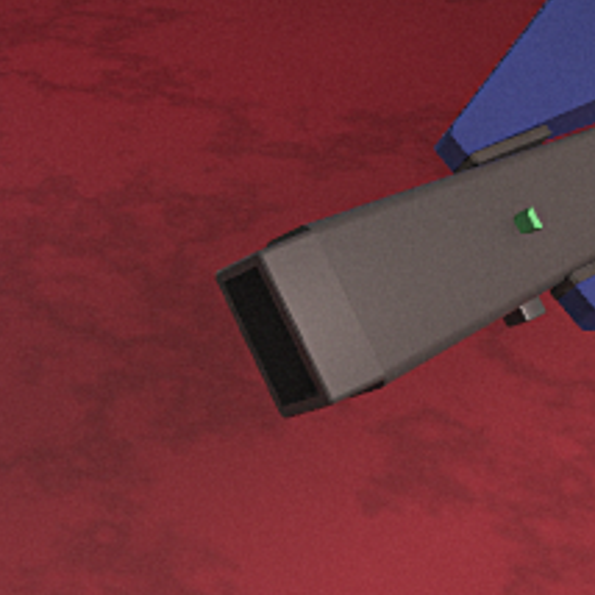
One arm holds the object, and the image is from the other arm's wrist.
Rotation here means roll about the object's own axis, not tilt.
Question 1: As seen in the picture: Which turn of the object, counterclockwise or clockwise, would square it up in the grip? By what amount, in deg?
Counterclockwise, 16 deg

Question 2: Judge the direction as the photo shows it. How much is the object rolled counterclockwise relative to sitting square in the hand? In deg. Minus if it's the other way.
-16

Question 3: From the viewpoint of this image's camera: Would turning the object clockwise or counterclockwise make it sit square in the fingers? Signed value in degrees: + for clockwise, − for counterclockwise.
-16

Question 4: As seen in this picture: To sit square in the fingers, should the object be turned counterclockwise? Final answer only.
Yes
